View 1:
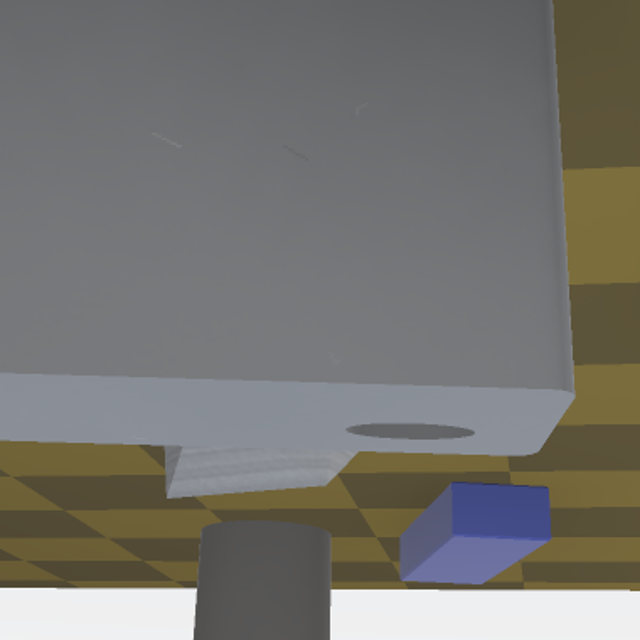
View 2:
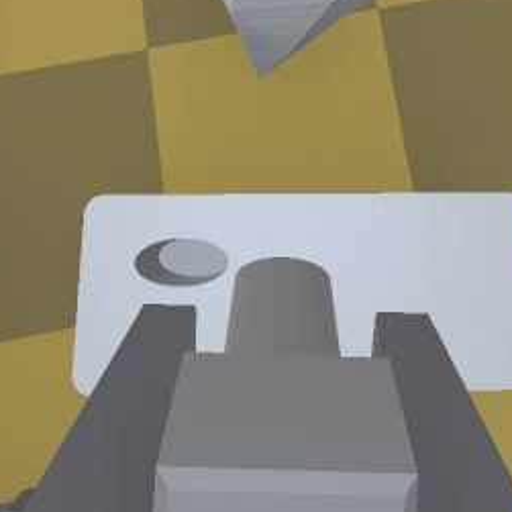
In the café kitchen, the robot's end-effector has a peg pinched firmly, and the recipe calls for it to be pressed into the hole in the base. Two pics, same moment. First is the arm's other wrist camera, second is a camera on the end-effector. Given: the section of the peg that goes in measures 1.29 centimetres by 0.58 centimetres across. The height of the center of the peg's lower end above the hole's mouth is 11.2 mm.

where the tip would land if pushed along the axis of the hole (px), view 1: [270, 422]
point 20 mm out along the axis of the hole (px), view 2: [169, 267]
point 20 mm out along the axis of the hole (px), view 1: [411, 632]
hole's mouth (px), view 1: [410, 431]

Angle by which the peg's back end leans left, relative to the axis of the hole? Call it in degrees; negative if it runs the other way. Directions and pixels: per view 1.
-0.7
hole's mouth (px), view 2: [181, 262]

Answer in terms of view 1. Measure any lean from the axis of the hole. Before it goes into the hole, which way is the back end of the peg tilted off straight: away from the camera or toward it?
The back end is tilted 13.6° toward the camera.

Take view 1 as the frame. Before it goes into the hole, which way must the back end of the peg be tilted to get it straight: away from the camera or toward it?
The back end must be tilted 13.6° away from the camera.
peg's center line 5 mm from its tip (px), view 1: [264, 581]
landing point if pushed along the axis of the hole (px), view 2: [282, 276]

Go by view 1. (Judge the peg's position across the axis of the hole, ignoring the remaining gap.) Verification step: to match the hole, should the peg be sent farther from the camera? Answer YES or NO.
YES
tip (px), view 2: [282, 279]

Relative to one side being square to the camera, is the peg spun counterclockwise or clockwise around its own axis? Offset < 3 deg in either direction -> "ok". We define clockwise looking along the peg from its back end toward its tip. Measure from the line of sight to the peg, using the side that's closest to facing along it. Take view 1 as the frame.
ok
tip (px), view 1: [266, 533]
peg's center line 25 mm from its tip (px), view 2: [282, 347]
